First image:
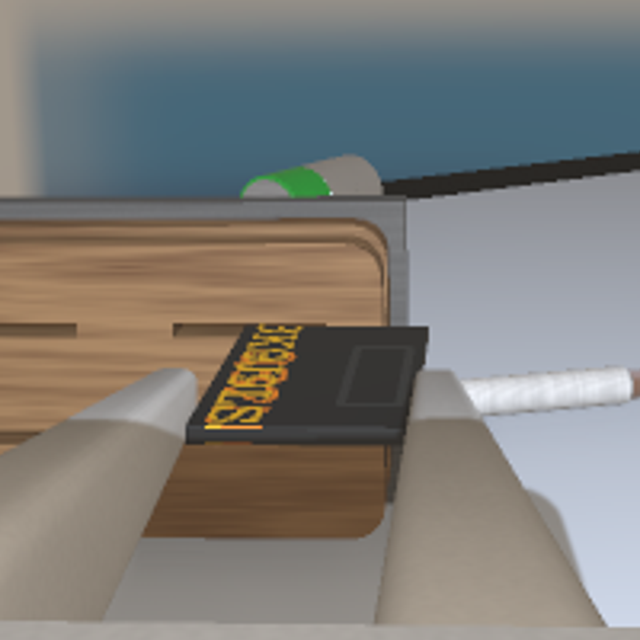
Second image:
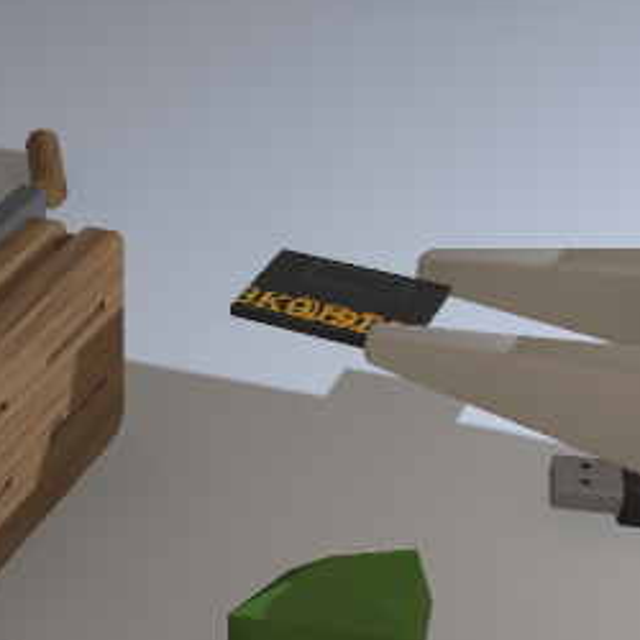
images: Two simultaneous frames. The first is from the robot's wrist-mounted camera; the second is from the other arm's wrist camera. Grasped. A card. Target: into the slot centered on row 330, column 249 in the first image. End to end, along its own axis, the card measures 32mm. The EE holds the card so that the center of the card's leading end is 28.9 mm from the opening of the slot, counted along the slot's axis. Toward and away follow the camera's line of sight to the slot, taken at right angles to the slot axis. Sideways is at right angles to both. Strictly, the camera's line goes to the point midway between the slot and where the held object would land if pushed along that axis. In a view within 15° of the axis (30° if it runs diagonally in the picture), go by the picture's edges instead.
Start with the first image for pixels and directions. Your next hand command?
Swing the card's rear end 3° to the near side, pivoting on its leading end. Shift the card 11 mm left and 15 mm to the far side. Then push it straight in.
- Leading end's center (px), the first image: (336, 333)
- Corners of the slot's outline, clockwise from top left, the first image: (172, 323), (326, 323), (327, 338), (173, 338)
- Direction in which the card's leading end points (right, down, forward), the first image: [0.06, -0.20, 0.98]
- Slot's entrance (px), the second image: (76, 332)
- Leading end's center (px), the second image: (256, 280)
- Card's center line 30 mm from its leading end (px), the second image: (417, 319)
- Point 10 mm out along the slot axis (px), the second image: (123, 343)
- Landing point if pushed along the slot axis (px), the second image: (115, 254)
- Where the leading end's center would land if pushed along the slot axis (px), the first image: (356, 276)

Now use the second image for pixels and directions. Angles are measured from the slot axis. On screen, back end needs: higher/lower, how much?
Higher, 3°

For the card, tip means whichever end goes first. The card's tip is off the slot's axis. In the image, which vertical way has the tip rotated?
Up
